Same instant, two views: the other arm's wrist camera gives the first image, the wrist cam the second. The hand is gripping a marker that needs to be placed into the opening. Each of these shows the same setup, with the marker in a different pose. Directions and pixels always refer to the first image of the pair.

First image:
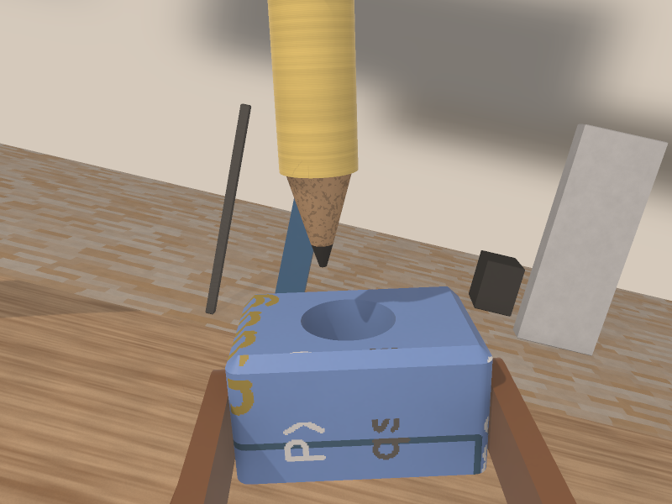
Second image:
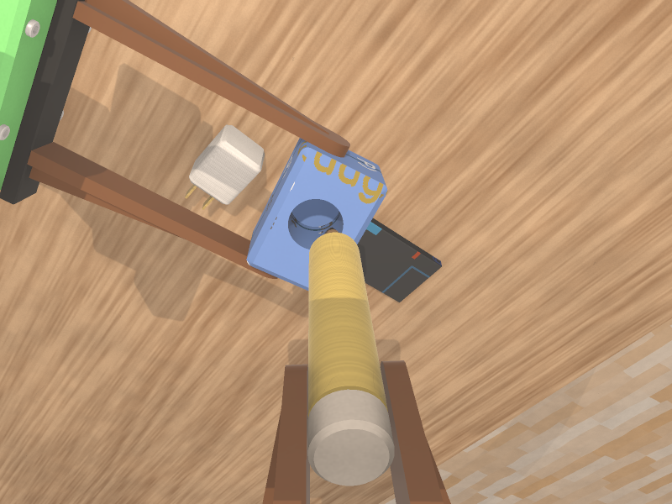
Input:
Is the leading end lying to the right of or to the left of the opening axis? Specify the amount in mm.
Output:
4 mm left

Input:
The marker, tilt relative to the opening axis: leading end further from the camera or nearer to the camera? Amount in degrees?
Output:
0 degrees
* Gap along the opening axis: 10 mm

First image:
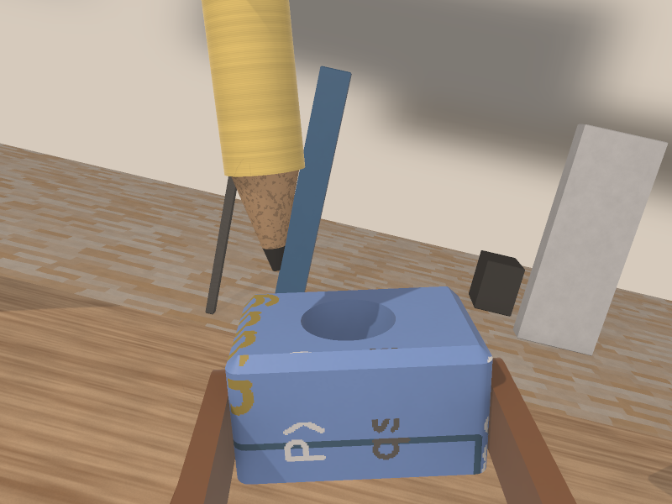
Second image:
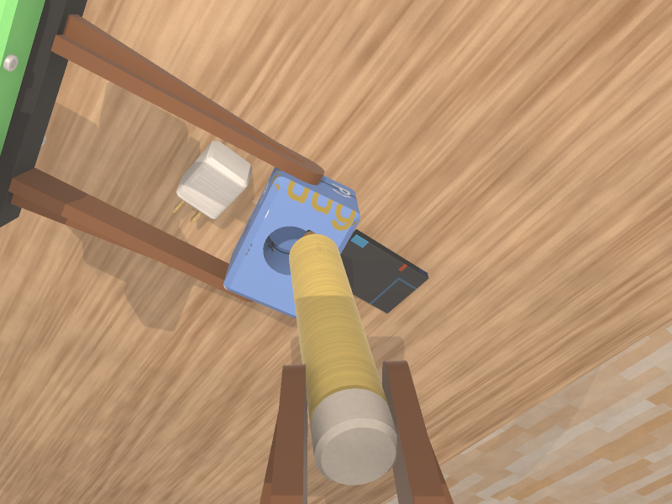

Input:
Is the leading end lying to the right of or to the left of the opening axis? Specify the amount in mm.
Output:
13 mm left

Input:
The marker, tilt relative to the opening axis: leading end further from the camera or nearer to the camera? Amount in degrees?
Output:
4 degrees nearer
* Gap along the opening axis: 10 mm
